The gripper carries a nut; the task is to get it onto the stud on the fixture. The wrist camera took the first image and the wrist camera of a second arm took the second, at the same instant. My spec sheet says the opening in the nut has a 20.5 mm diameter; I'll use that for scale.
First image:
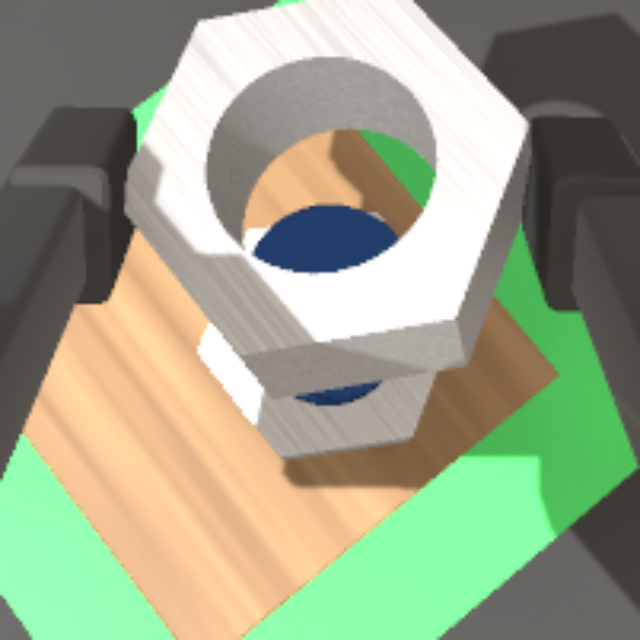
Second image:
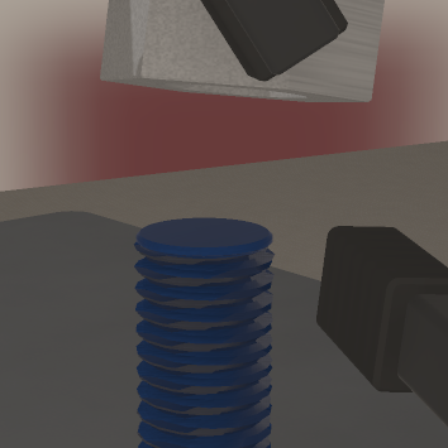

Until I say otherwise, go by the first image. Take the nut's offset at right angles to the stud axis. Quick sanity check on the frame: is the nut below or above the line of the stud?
Above
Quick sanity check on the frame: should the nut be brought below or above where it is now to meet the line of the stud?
Below
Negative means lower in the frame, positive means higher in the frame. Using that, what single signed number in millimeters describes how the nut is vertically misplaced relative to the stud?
+3.3 mm
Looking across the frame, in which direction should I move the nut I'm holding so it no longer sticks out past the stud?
To the left.
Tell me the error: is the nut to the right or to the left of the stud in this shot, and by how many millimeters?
To the right, 1.5 millimeters
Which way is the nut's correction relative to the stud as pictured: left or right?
Left
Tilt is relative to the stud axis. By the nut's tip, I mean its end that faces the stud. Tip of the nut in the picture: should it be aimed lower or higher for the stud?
higher
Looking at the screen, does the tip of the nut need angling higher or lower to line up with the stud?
Higher
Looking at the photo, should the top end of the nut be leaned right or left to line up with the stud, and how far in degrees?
Right, 8.3°
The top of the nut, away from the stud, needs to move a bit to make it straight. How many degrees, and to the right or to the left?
8.3° to the right
